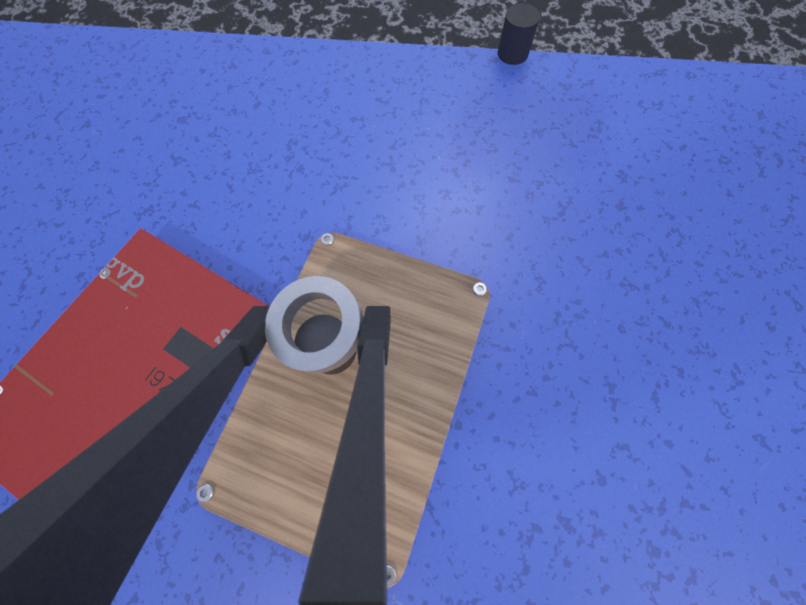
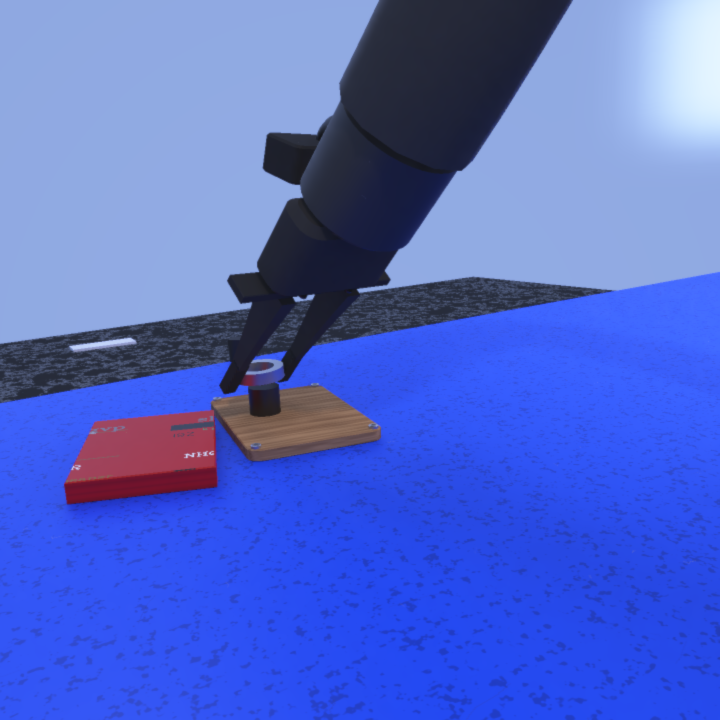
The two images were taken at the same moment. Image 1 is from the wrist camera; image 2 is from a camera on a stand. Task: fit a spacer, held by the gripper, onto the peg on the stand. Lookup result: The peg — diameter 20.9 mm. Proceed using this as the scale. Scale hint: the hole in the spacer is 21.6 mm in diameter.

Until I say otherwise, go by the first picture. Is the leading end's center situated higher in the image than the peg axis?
Yes

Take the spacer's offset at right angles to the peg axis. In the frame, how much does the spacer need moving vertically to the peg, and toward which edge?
4.3 mm, toward the bottom edge
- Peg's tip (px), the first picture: [321, 340]
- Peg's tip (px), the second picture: [263, 386]

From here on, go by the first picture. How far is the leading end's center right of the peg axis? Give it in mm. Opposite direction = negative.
+0.1

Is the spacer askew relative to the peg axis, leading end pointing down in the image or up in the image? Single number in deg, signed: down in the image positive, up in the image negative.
-2

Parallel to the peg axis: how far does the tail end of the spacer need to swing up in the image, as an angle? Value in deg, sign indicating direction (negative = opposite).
+2
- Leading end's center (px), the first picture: [319, 326]
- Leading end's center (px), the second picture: [259, 378]
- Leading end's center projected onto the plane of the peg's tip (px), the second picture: [259, 384]
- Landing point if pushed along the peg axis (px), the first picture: [322, 329]

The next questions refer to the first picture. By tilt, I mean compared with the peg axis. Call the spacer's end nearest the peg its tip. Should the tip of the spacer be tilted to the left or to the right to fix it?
The tip should be tilted to the left.
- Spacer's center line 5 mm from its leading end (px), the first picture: [314, 323]
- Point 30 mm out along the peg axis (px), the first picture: [296, 319]
